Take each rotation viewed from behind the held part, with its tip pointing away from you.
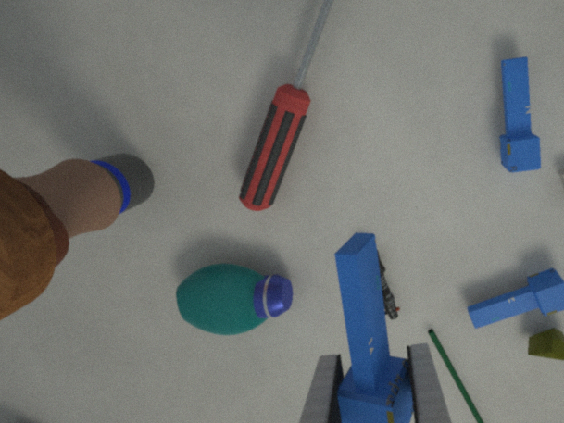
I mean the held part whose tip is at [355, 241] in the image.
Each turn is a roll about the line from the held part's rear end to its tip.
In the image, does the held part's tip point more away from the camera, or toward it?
toward

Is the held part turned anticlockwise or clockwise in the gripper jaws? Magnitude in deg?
21° anticlockwise

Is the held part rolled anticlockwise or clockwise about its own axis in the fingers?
anticlockwise
